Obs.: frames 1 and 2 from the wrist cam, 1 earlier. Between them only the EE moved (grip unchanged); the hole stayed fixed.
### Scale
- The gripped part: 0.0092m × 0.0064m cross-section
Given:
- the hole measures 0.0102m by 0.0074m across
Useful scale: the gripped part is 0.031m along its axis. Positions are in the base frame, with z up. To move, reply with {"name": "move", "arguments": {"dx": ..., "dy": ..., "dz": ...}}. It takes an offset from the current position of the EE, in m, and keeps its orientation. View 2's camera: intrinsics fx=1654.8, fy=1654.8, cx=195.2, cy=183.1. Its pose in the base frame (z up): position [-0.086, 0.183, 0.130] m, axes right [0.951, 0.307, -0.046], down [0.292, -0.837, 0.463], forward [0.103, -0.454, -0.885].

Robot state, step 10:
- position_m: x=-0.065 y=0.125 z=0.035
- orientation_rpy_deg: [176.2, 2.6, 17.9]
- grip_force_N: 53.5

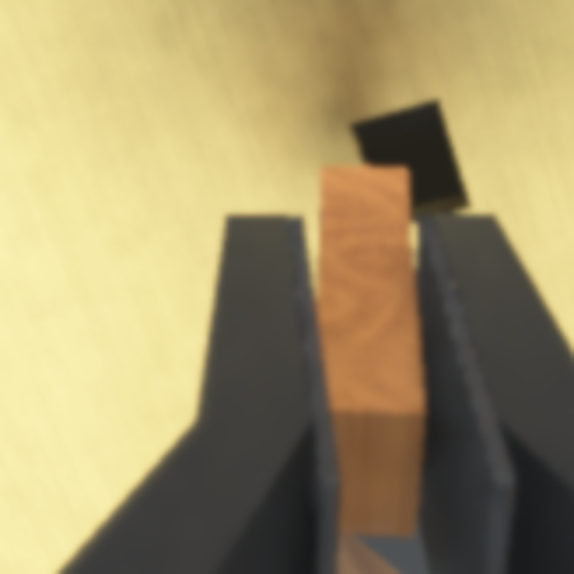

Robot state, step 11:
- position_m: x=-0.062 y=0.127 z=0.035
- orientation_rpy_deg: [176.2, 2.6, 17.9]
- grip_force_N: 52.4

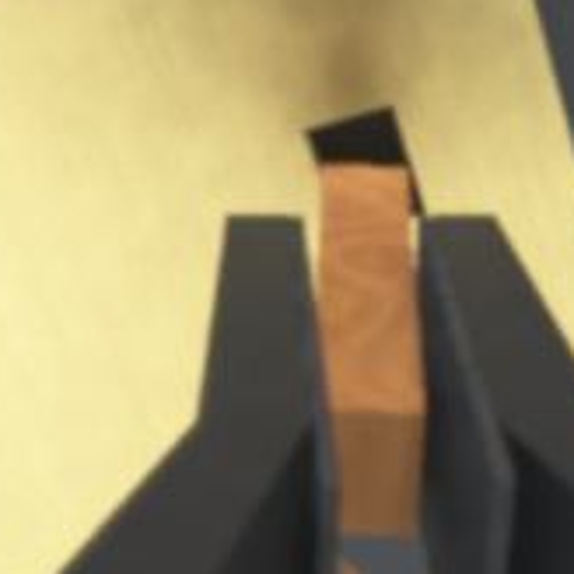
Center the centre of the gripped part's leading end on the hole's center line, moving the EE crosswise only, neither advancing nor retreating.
{"name": "move", "arguments": {"dx": 0.001, "dy": 0.000, "dz": 0.000}}
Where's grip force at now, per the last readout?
52.4 N
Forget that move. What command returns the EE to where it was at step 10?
{"name": "move", "arguments": {"dx": -0.003, "dy": -0.002, "dz": 0.000}}
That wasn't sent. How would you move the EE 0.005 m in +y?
{"name": "move", "arguments": {"dx": 0.000, "dy": 0.005, "dz": 0.000}}
